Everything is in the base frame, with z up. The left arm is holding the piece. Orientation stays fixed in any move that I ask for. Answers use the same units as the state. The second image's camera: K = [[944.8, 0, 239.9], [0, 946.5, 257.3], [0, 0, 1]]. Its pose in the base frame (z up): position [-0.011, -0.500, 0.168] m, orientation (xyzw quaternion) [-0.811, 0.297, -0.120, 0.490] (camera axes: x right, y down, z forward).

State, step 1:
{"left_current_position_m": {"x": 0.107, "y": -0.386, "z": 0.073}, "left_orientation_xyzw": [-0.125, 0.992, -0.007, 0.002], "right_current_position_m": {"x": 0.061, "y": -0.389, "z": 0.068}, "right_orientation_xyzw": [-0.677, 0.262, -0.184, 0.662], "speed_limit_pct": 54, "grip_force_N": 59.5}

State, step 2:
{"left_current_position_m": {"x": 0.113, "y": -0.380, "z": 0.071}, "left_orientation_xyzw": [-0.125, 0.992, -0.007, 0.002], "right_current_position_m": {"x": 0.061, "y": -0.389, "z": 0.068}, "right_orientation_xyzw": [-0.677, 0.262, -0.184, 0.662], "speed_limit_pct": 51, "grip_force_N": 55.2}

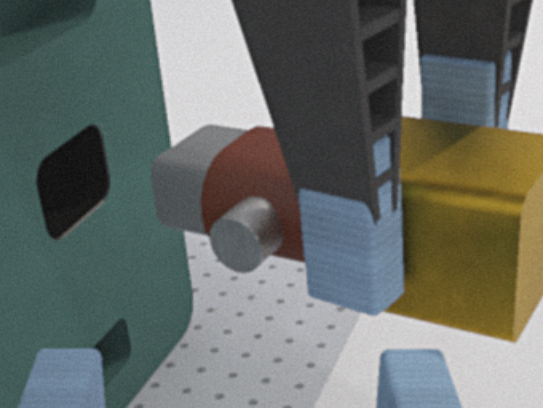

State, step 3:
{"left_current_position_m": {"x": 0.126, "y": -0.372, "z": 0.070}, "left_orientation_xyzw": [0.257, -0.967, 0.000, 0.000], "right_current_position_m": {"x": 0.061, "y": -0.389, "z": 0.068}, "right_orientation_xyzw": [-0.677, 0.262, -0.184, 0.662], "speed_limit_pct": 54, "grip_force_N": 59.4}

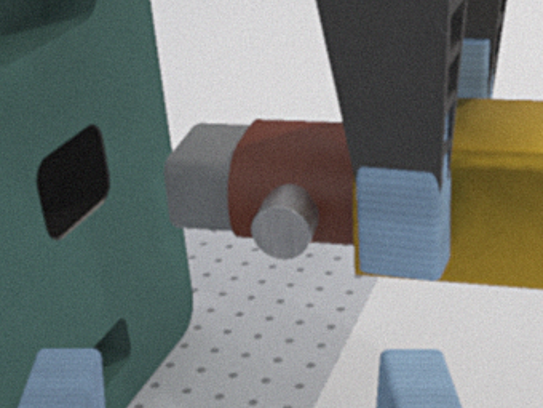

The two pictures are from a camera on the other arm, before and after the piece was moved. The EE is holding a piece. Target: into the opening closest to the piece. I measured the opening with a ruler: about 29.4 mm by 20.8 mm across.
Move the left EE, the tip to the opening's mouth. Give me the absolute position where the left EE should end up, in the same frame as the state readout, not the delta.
{"x": 0.111, "y": -0.345, "z": 0.065}
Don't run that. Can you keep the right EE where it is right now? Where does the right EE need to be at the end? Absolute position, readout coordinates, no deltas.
{"x": 0.061, "y": -0.389, "z": 0.068}
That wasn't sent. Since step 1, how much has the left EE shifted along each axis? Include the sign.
{"x": 0.019, "y": 0.014, "z": -0.003}
